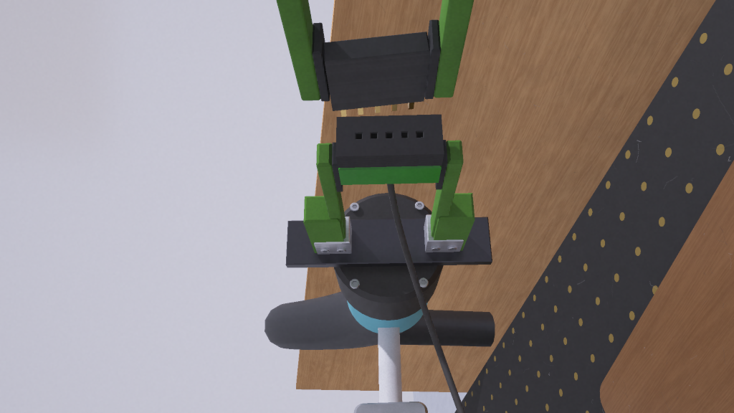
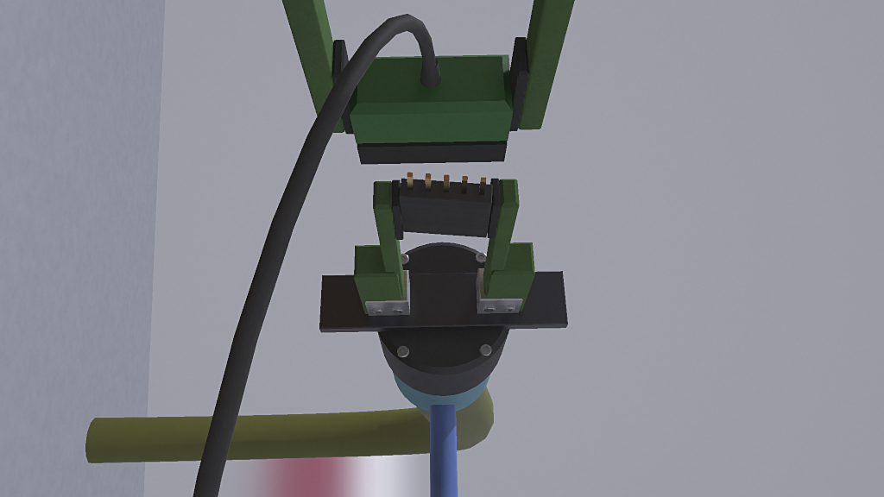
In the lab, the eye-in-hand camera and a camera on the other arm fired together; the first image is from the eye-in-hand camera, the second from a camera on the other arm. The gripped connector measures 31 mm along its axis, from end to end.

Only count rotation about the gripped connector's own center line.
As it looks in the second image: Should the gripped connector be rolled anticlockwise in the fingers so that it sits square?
Yes

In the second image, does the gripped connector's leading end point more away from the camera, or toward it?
Toward

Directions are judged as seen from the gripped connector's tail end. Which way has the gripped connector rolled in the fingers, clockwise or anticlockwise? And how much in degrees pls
6° anticlockwise

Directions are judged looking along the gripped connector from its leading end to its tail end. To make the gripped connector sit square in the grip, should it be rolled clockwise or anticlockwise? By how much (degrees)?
6° anticlockwise
